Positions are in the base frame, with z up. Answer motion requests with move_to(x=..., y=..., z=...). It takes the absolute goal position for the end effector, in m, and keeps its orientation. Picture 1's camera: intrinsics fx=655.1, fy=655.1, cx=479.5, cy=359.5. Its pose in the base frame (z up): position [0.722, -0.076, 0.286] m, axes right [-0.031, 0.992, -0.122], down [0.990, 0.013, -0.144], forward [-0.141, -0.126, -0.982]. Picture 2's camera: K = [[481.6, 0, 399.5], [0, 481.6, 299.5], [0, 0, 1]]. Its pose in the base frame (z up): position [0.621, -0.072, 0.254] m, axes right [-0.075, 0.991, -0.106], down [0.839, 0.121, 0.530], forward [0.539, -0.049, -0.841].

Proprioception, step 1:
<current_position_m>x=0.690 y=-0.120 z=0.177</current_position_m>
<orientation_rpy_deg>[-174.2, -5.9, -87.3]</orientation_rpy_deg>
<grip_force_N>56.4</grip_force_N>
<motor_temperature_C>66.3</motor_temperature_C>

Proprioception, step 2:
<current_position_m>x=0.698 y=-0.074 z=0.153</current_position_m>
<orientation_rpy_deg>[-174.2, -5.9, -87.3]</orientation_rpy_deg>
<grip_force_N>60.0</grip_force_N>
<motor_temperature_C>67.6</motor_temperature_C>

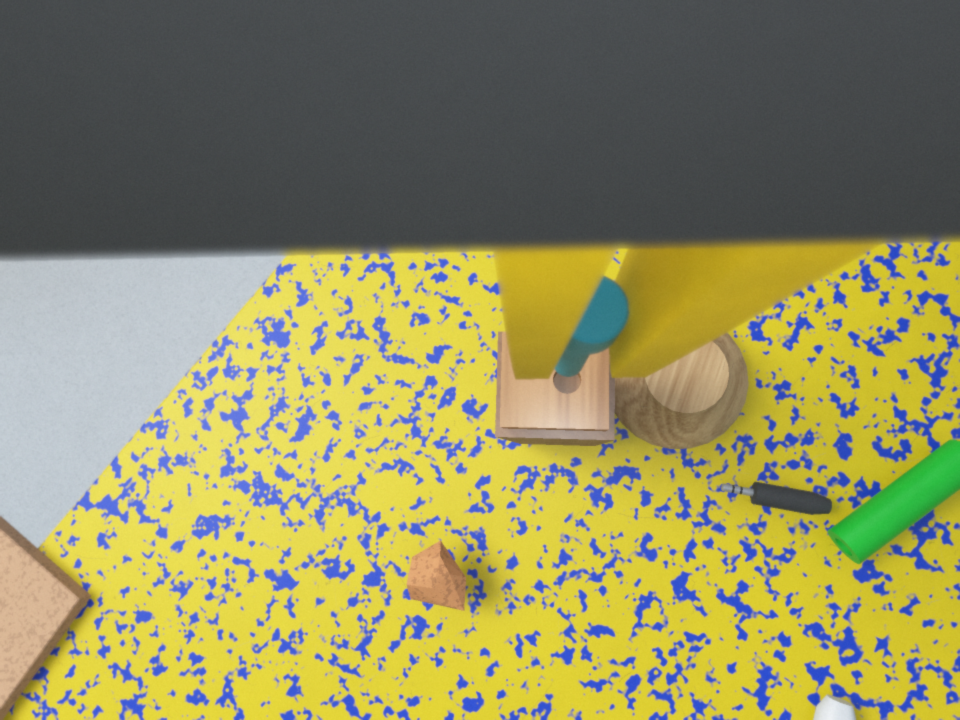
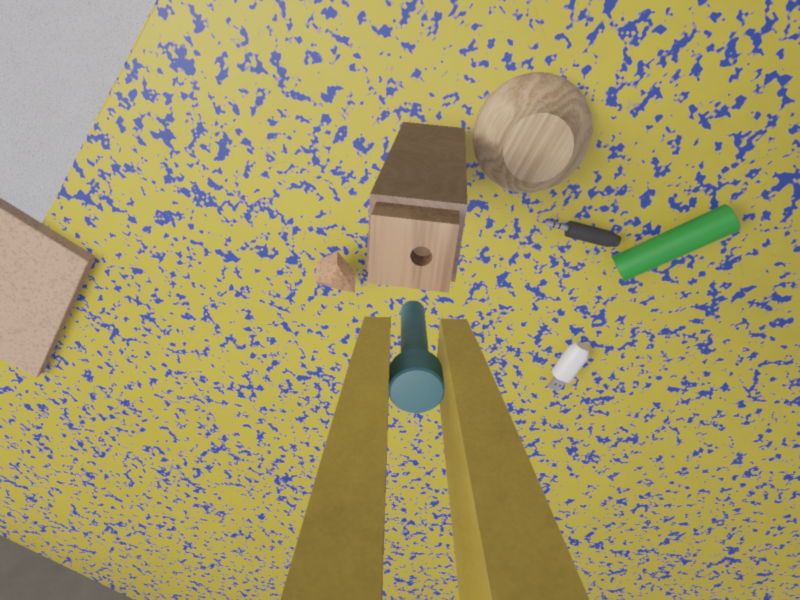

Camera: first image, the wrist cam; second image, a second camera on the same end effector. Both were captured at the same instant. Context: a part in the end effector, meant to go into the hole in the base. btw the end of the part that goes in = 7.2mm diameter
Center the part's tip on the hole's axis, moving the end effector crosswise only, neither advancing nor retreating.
move_to(x=0.698, y=-0.074, z=0.153)
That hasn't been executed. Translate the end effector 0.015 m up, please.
move_to(x=0.698, y=-0.074, z=0.168)
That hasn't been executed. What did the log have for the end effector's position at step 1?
x=0.690 y=-0.120 z=0.177
